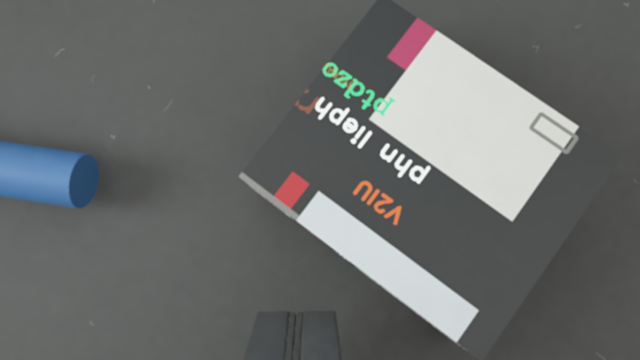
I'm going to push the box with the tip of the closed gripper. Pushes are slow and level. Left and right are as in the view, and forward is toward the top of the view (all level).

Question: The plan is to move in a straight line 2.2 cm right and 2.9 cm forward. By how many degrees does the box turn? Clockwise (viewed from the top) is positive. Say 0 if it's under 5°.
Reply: 0
